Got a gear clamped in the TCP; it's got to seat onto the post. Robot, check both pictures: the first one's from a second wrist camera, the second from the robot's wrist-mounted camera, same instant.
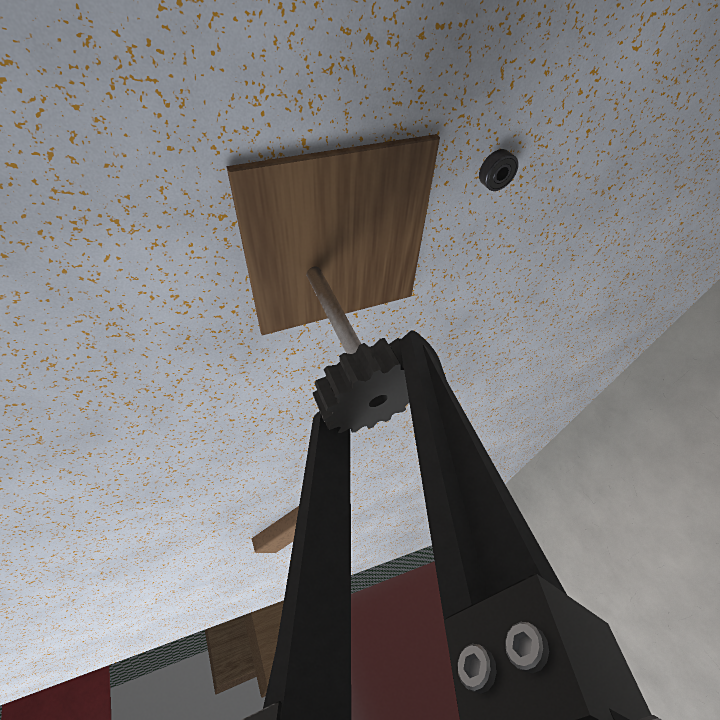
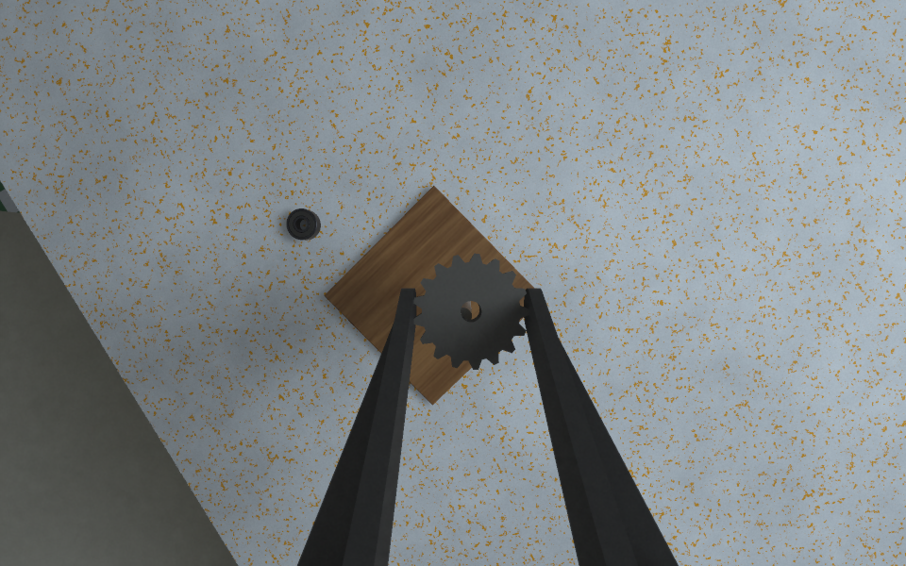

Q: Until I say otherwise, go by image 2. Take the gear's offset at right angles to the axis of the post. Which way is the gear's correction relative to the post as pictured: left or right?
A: Left

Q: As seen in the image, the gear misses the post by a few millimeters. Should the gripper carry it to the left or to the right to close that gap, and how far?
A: To the left, 2.6 mm

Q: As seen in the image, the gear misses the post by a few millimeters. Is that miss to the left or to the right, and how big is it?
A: To the right, 2.6 mm

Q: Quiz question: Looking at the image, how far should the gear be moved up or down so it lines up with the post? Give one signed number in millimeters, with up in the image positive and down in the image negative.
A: -2.9 mm

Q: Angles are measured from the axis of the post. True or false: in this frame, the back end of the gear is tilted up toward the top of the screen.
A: True

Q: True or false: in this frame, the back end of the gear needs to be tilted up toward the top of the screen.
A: False

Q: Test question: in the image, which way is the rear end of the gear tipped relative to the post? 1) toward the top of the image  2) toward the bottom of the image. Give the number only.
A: 1

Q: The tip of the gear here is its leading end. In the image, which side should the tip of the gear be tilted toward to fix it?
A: Right

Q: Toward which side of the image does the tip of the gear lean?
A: Left

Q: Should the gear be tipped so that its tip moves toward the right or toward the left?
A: Its tip should move toward the right.
